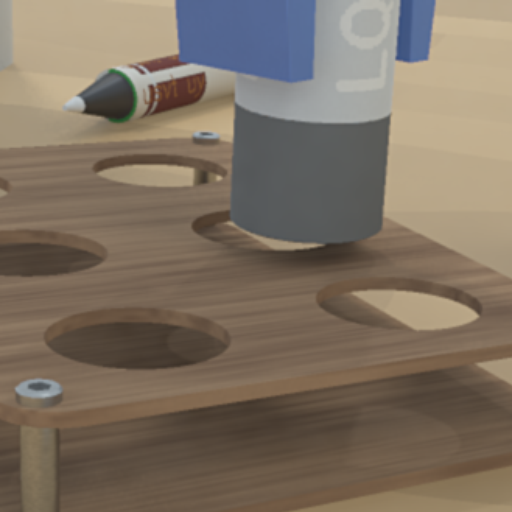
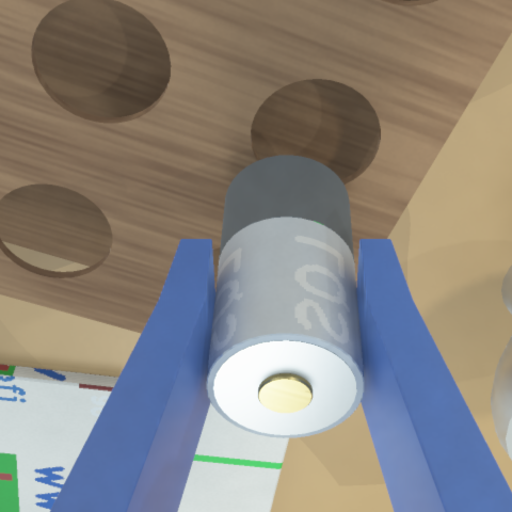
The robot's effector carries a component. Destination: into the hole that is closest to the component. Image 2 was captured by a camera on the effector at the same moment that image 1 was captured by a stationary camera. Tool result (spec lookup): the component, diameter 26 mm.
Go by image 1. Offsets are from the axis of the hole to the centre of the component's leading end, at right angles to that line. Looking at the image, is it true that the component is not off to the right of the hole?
No
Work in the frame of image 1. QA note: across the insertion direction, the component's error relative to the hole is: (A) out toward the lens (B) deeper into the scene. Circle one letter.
A
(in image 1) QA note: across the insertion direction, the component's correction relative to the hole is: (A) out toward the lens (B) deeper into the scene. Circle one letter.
B
